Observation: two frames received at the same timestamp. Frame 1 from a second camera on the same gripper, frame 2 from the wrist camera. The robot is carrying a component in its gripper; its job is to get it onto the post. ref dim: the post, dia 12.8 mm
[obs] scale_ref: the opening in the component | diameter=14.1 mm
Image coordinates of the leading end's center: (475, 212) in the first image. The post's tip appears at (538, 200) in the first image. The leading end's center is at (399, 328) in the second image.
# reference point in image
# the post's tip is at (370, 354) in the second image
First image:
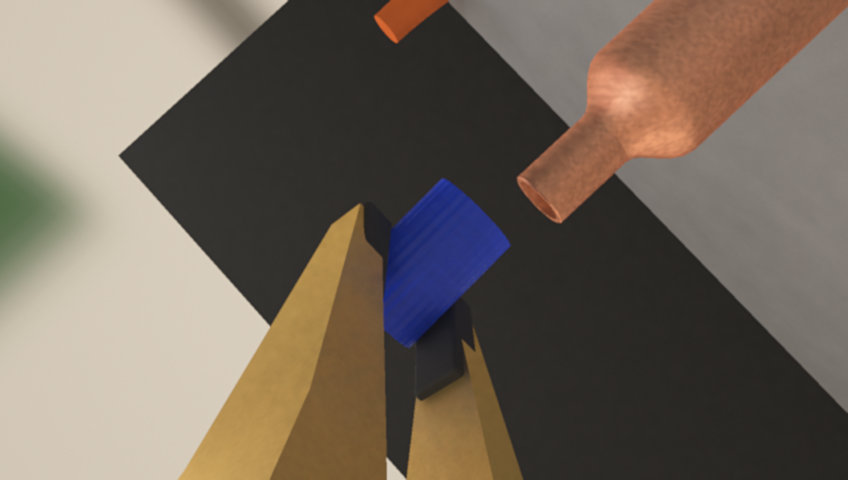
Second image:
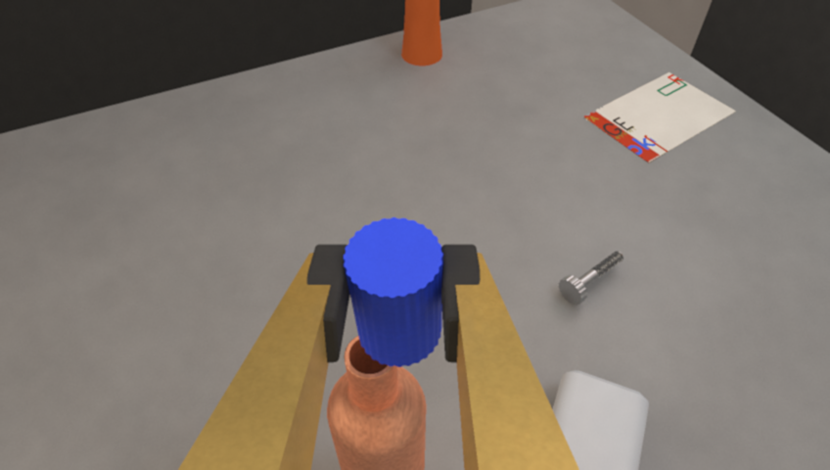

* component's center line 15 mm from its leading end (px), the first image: (422, 265)
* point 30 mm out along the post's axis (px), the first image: (431, 300)
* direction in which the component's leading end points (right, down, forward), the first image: [0.71, -0.71, 0.04]
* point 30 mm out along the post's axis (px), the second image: (361, 281)
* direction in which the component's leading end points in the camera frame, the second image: [0.02, 0.64, 0.77]
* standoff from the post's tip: 11 mm
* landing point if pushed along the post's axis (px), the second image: (400, 353)
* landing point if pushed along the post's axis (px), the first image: (516, 174)
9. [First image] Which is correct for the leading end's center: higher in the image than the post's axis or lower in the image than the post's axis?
higher
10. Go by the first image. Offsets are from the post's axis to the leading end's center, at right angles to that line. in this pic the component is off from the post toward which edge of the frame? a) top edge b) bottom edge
a
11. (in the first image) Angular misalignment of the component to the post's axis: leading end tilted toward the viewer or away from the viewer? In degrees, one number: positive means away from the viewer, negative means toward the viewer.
+1.3
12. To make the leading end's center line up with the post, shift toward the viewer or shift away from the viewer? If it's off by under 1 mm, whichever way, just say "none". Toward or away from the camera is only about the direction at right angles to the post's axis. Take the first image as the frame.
away
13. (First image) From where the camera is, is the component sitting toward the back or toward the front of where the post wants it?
front
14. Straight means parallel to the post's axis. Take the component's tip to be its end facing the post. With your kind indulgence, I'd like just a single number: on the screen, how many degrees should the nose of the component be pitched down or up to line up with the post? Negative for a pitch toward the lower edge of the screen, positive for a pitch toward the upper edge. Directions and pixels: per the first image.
-2.2°
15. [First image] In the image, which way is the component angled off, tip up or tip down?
Tip up
